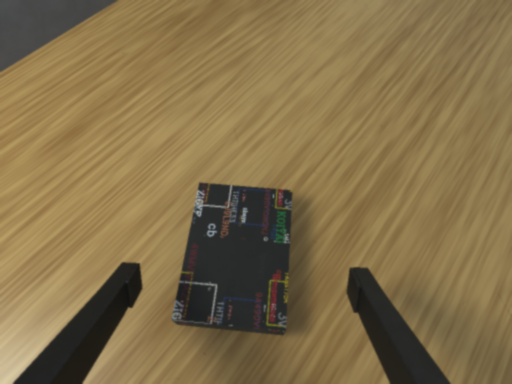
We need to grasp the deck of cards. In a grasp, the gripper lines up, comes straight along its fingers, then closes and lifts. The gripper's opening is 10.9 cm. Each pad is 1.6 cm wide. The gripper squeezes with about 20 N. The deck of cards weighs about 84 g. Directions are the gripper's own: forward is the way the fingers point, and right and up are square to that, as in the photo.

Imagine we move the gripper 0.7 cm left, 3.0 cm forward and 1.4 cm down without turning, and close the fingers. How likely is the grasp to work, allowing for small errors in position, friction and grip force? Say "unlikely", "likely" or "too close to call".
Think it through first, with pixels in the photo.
Open fingertips: [148, 266] and [322, 270]
Their height above the table: 1.0 cm
Way in: clear.
The fingers overlap it by 2.2 cm from their tips.
Width at the pads: 6.5 cm
Once gripped, the pads press on it head-on.
Weight: about 84 g
Center of mass: [238, 253]
The pads can hold that.
Answer: likely

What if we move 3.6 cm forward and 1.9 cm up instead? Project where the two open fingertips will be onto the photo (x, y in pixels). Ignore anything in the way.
[157, 214] and [336, 218]

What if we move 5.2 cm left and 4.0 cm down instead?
[57, 333] and [248, 337]

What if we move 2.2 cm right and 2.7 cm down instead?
[186, 317] and [382, 321]

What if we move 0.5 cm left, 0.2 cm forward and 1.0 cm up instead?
[130, 257] and [338, 262]

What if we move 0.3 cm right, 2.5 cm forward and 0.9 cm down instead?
[161, 264] and [341, 267]

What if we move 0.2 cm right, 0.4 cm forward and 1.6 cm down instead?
[150, 295] and [346, 299]
